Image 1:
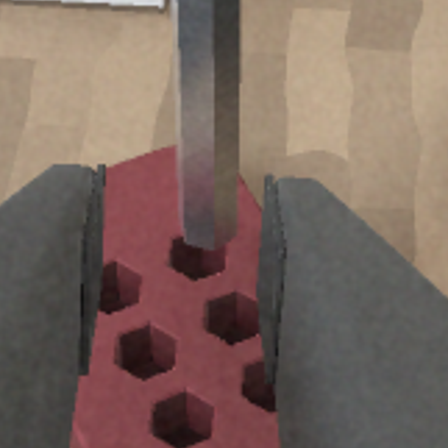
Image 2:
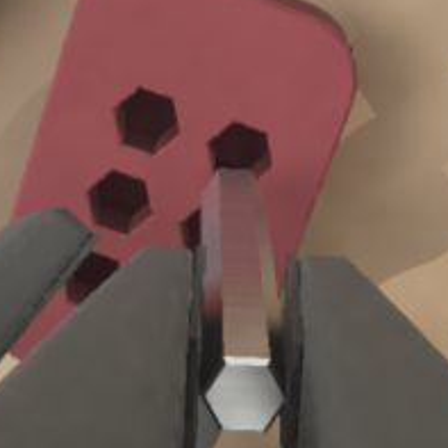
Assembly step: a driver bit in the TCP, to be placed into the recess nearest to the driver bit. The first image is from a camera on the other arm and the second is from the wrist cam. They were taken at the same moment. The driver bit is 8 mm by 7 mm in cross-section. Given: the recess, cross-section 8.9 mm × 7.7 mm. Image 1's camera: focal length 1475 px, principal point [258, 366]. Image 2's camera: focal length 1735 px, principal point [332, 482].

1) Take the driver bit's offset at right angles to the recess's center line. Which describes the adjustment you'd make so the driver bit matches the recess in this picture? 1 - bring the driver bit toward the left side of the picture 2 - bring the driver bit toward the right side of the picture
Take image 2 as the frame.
2

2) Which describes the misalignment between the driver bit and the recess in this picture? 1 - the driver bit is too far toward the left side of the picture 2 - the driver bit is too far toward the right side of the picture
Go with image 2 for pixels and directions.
1

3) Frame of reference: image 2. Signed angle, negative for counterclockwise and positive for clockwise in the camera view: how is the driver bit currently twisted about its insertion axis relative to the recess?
-16.5°

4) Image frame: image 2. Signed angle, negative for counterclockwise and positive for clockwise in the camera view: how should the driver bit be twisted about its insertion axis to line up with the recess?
16.5°

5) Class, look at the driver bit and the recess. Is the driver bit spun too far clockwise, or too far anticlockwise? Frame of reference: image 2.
anticlockwise

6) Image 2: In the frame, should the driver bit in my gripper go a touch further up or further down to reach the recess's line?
up

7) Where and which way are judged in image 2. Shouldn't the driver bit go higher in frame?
Yes
